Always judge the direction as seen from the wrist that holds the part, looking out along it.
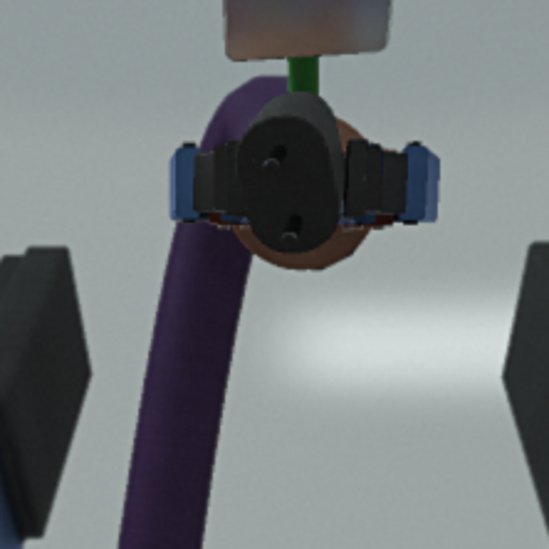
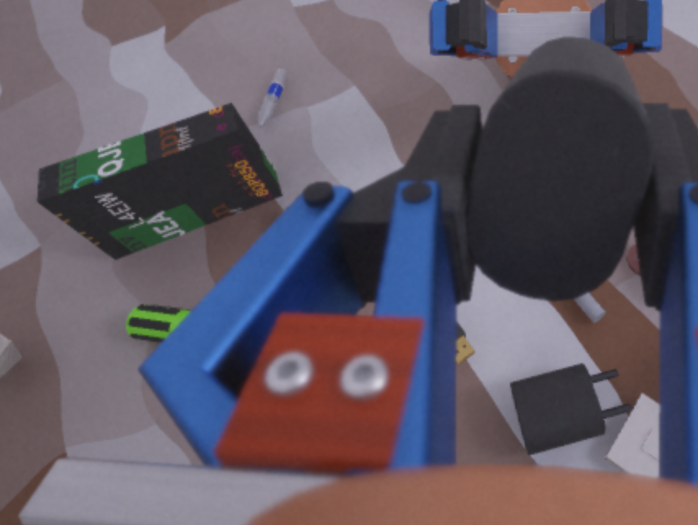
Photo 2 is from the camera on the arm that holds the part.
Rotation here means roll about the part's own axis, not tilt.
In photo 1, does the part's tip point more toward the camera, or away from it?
toward
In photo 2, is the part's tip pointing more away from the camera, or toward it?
away
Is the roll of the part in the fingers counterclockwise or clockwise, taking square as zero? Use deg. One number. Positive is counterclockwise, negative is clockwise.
-14
